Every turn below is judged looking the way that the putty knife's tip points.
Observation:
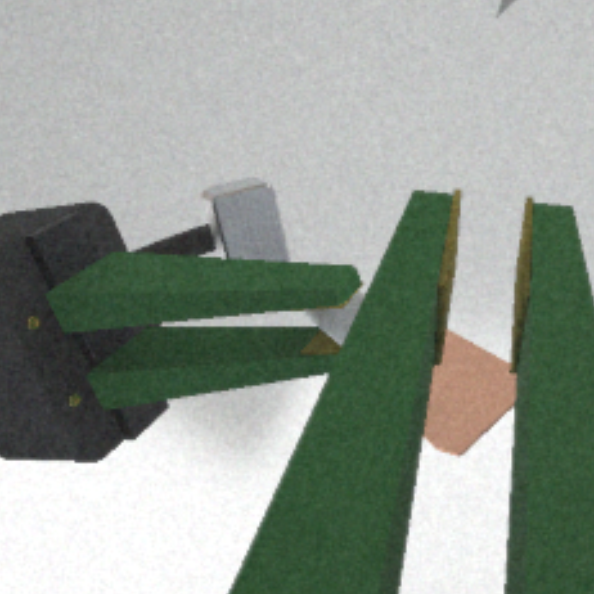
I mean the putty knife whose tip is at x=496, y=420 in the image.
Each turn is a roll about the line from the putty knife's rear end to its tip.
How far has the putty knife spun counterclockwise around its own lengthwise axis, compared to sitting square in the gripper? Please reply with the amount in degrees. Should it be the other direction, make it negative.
-16
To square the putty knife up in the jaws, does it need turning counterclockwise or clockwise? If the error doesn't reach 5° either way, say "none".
Counterclockwise
